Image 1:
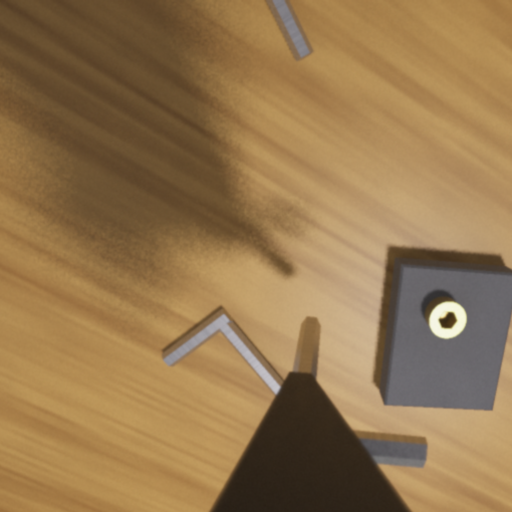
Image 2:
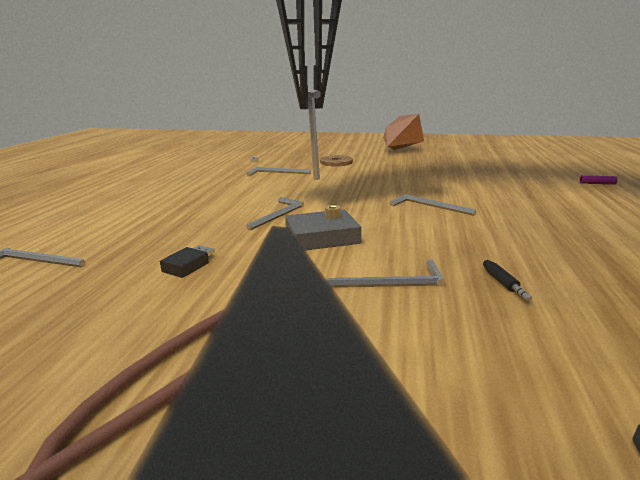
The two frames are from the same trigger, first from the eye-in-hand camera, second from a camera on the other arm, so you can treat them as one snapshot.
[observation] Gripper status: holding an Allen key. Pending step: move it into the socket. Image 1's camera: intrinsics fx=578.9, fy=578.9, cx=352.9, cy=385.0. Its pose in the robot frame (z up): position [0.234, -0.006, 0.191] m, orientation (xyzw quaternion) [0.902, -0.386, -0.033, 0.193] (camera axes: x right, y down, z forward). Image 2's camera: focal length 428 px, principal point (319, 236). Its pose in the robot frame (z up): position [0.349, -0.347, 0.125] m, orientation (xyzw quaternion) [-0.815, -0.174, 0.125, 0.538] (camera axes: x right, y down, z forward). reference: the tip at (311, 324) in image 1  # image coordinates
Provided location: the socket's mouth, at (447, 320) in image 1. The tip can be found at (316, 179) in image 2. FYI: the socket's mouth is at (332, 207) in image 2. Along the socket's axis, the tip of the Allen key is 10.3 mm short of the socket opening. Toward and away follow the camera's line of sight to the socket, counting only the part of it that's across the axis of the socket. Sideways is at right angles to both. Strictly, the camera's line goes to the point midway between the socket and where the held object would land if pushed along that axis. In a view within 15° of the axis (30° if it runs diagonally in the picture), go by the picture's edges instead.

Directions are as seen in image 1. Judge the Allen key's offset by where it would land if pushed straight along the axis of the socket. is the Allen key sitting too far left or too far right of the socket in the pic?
too far left
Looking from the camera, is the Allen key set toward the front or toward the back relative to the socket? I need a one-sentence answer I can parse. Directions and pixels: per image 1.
It is set toward the front.
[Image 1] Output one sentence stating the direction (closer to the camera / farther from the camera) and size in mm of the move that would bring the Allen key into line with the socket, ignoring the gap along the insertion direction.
Move it 21.1 mm farther from the camera.
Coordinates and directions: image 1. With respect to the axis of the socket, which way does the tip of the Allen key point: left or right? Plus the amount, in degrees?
right, 4 deg
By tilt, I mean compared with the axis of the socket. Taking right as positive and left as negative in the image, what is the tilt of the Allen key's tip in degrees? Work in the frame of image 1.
4°
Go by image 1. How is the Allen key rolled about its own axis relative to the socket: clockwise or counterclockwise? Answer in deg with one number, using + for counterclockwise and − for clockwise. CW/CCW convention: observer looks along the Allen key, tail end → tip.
-2
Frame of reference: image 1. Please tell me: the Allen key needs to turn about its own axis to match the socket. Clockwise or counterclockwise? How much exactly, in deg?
counterclockwise, 2 deg
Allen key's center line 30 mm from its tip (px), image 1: (305, 364)
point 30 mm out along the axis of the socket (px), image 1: (475, 351)
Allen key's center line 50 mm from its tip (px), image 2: (312, 116)
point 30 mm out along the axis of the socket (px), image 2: (332, 167)
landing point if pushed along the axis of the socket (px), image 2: (316, 191)
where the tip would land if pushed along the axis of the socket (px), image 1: (310, 315)
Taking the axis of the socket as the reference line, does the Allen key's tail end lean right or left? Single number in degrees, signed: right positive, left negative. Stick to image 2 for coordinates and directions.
-3
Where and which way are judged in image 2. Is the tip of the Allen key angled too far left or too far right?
Too far right
